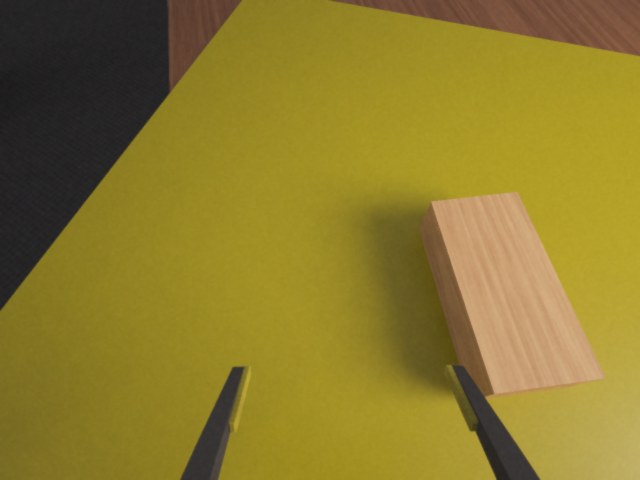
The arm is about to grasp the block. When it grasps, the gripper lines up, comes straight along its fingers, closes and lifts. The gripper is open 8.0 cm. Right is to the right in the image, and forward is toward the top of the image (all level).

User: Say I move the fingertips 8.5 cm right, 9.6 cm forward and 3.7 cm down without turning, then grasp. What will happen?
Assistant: It's held firmly, and lifts cleanly.

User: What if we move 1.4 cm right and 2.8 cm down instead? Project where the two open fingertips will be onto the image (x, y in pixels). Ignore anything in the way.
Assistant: [290, 380] and [457, 379]

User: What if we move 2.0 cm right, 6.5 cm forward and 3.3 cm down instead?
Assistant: [304, 262] and [443, 261]

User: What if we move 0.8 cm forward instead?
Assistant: [252, 350] and [441, 350]

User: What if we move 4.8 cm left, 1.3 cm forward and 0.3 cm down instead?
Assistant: [144, 339] and [327, 338]
